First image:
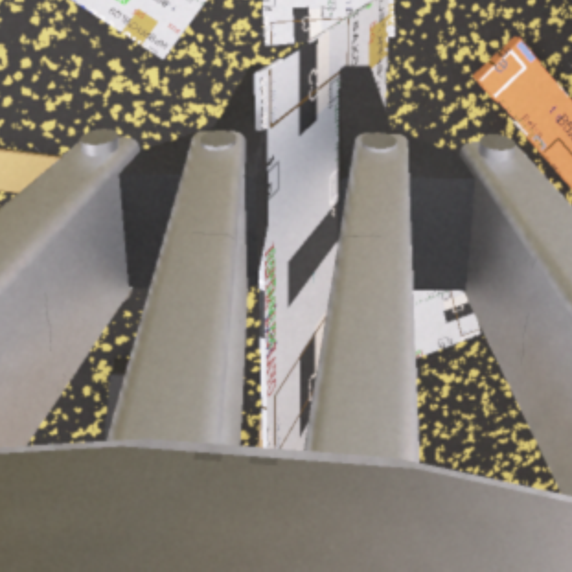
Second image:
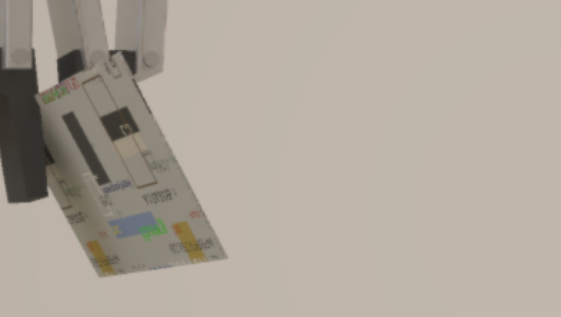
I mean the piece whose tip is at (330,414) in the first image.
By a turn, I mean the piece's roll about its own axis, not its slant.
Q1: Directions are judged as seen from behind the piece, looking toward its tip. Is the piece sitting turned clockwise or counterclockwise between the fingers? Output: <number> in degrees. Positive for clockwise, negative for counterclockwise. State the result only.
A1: 24
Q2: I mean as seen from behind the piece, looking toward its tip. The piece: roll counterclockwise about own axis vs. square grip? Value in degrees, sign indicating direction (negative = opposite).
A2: -24
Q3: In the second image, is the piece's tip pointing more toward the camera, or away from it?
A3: toward
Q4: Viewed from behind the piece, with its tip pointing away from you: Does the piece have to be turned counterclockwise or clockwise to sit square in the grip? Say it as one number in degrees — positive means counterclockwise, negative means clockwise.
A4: 24
